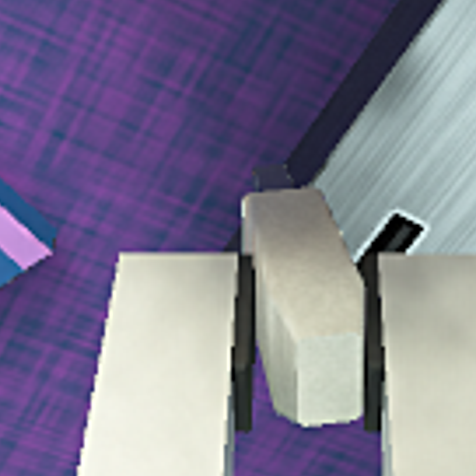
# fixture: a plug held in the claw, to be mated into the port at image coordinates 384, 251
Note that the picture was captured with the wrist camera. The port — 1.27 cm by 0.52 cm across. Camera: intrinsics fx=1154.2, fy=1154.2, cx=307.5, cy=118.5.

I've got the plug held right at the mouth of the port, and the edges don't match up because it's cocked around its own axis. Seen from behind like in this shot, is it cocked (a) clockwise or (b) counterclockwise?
b

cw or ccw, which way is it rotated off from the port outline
ccw

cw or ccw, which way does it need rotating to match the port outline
cw

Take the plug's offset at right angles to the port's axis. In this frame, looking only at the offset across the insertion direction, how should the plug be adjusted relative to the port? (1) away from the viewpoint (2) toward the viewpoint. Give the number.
1

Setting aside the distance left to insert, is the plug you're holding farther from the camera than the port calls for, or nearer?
Nearer

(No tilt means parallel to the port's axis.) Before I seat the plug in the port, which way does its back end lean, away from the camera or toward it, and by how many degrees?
Toward the camera, by 8.6 degrees.

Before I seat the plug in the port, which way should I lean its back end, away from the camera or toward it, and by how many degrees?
Away from the camera, by 8.6 degrees.

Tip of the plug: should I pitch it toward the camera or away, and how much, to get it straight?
Toward, 8.6°

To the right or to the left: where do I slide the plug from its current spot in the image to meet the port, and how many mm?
To the right, 14.8 mm

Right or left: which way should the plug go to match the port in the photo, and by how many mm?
Right, 14.8 mm

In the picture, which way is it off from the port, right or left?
left

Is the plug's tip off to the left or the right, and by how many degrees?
The left, 7.4°

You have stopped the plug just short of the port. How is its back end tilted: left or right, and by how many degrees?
Right, 7.4°
